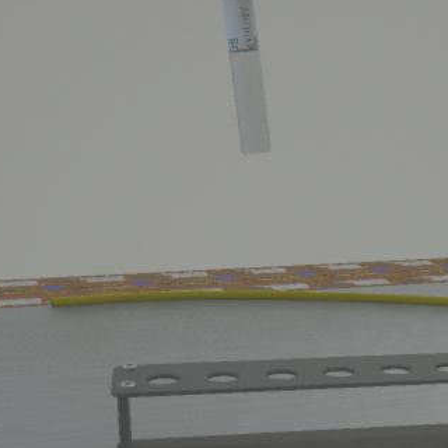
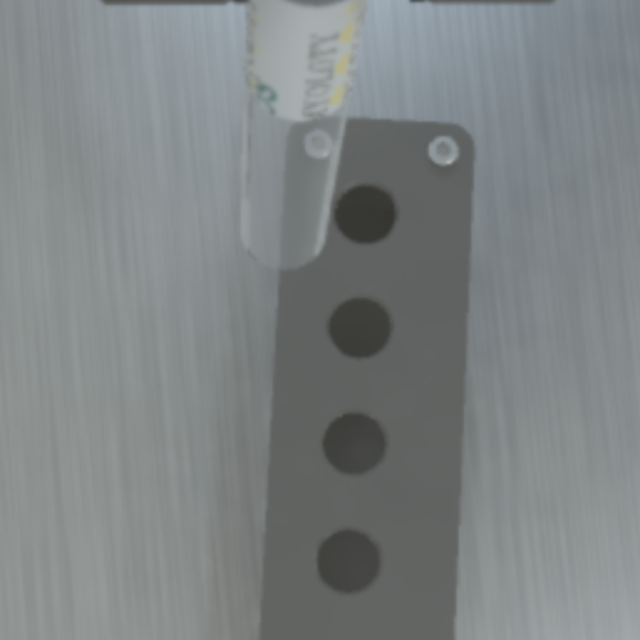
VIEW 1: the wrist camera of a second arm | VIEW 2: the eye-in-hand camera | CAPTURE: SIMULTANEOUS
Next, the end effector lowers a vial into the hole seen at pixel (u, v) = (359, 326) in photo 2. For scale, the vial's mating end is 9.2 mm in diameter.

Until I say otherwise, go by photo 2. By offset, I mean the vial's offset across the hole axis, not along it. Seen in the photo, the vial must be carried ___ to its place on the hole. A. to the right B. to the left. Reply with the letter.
A
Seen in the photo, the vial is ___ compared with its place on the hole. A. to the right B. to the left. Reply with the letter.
B
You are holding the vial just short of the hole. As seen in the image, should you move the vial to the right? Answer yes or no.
Yes
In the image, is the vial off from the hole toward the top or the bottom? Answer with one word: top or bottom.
bottom
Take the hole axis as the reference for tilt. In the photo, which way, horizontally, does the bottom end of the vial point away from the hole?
Left
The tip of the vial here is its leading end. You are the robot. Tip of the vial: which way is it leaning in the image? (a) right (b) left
b
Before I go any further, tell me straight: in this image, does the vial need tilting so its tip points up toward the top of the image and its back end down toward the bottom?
Yes
